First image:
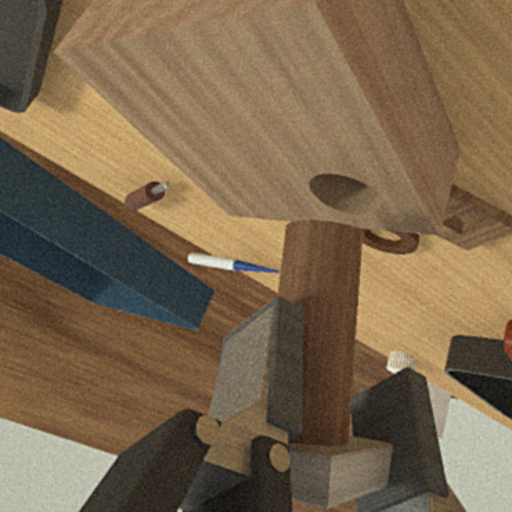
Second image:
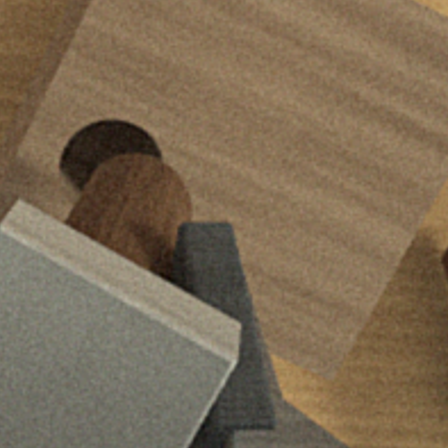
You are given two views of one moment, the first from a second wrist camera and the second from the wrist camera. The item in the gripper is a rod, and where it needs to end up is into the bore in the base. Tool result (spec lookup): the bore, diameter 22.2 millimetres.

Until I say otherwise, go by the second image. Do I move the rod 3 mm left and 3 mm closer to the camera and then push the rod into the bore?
Not yet. Swing the rod's rear end 16 deg right and 5 deg farther from the camera, pivoting on its tip. Then make that move, and push it straight in.
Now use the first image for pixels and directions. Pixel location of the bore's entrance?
x=345, y=195
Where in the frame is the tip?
x=324, y=230
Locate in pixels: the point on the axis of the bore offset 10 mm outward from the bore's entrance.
x=334, y=225
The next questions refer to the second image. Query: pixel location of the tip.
x=137, y=205
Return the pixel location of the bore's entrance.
x=111, y=170
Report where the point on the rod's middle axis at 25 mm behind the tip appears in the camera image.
x=113, y=265
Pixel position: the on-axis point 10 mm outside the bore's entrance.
x=116, y=189
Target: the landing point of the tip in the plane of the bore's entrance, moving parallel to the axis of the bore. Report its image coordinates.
x=129, y=178
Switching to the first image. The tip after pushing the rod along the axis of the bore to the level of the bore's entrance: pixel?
x=339, y=187
